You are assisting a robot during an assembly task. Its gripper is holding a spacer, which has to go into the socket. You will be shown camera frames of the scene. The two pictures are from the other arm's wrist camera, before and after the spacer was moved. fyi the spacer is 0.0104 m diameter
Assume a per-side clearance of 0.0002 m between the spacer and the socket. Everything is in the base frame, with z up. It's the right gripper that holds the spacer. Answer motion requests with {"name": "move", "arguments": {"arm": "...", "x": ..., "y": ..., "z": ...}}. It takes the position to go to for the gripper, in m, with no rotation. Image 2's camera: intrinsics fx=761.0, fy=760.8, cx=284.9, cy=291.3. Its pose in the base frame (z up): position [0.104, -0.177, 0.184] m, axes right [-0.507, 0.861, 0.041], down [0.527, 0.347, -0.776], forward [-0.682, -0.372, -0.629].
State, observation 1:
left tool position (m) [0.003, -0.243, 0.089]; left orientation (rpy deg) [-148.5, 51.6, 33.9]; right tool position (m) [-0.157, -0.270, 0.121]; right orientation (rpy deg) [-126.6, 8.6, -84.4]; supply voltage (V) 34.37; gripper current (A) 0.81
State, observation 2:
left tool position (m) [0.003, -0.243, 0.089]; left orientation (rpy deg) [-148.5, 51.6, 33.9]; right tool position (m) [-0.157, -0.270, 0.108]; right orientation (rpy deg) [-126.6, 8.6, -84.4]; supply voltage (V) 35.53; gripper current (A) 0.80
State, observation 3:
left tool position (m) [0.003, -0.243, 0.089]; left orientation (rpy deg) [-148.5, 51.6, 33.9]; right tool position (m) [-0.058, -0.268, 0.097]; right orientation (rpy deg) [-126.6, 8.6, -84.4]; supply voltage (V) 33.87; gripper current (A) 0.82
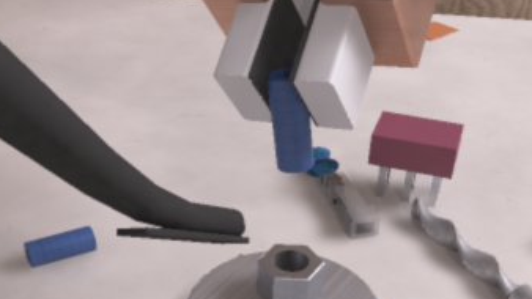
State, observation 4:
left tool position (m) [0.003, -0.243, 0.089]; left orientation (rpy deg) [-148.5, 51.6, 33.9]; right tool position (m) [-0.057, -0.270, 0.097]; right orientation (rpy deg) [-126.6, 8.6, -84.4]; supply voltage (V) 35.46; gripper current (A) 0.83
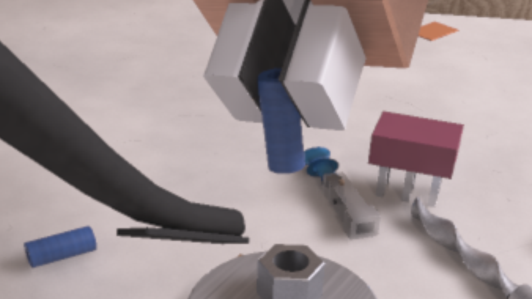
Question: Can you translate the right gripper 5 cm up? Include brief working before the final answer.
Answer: Now at [-0.057, -0.270, 0.097]
Move by [0.000, 0.000, 0.050]
x: -0.057 + 0.000 = -0.057
y: -0.270 + 0.000 = -0.270
z: 0.097 + 0.050 = 0.147
=> {"name": "move", "arguments": {"arm": "right", "x": -0.057, "y": -0.270, "z": 0.147}}

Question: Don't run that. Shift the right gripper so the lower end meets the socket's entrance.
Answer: {"name": "move", "arguments": {"arm": "right", "x": -0.055, "y": -0.266, "z": 0.067}}
